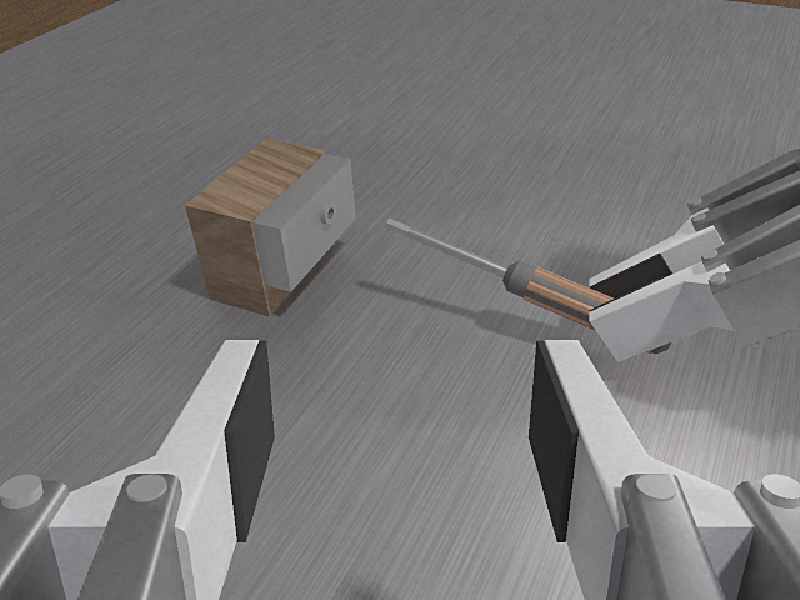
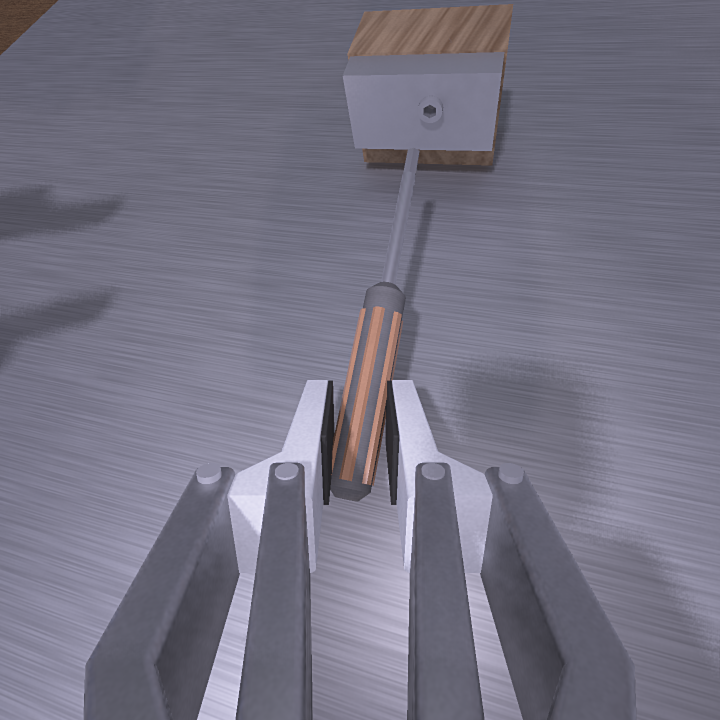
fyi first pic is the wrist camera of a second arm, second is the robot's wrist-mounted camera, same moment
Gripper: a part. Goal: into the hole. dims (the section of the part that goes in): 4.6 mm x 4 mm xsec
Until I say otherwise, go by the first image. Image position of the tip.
(387, 222)
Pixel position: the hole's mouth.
(330, 213)
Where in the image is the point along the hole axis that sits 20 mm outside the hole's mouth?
(374, 223)
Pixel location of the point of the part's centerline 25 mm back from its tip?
(443, 246)
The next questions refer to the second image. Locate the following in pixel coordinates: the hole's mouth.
(429, 111)
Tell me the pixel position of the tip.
(413, 151)
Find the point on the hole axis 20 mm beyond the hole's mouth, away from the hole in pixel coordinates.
(421, 146)
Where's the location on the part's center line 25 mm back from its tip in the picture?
(401, 214)
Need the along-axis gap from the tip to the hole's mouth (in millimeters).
26.8 mm
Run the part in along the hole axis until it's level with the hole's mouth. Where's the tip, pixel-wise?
(425, 103)
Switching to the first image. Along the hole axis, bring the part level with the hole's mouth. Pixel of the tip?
(328, 209)
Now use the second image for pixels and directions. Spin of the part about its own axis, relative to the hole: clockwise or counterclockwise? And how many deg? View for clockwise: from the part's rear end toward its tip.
clockwise, 8 deg
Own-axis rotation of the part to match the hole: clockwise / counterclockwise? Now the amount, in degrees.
counterclockwise, 8 deg
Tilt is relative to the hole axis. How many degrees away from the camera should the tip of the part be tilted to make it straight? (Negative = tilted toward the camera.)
11°
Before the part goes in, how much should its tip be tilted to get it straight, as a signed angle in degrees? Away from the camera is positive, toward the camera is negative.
+11°
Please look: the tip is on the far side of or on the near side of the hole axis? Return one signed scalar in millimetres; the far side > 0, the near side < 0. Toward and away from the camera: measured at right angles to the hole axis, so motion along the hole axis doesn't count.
-2.5
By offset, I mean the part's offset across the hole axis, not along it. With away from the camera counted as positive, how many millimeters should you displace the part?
2.5 mm
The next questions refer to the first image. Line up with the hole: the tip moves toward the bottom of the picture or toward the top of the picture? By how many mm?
down, 1.4 mm
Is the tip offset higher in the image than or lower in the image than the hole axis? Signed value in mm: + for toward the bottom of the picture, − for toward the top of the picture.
-1.4
